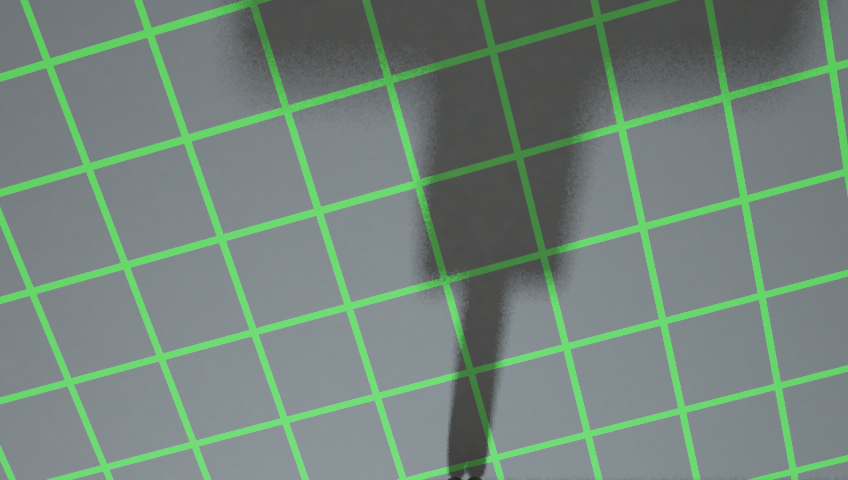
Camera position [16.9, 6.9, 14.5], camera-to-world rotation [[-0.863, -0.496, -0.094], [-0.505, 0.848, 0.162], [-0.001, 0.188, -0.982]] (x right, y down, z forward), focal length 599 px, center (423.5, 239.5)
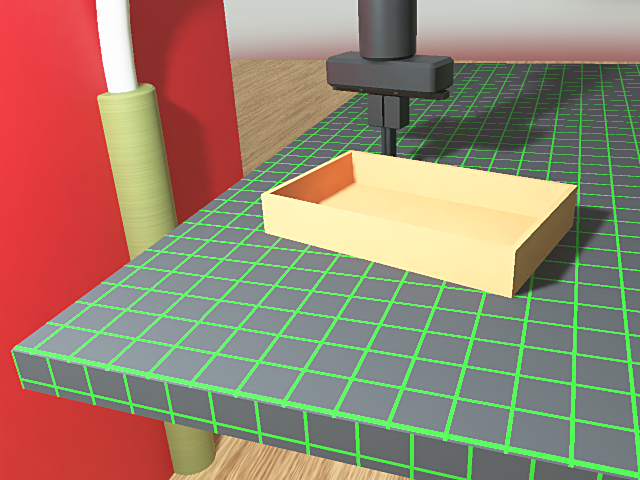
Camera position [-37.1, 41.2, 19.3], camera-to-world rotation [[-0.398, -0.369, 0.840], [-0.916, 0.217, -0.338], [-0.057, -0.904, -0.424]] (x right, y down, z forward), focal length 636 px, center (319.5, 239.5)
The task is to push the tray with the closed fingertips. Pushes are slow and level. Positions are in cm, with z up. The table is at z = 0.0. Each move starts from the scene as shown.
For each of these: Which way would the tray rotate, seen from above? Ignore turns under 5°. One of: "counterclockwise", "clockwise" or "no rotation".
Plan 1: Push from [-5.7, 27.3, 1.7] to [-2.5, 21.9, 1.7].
no rotation
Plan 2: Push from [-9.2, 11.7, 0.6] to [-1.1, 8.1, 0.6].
counterclockwise
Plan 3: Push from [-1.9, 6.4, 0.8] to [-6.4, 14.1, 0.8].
clockwise
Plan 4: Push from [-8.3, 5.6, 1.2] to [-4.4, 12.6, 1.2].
no rotation
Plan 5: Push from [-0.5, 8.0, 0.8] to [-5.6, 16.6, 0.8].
clockwise
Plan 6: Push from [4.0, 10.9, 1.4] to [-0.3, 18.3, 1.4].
no rotation
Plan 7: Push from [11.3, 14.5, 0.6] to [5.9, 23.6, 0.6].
counterclockwise
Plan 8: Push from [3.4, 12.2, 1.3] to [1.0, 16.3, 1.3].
no rotation
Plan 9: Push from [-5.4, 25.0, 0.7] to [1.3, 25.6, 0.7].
clockwise
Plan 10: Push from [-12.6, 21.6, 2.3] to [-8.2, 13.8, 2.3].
counterclockwise
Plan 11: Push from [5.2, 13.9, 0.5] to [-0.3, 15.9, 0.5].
clockwise
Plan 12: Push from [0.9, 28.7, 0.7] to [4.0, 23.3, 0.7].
clockwise
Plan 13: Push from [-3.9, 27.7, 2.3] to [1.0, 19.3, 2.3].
clockwise
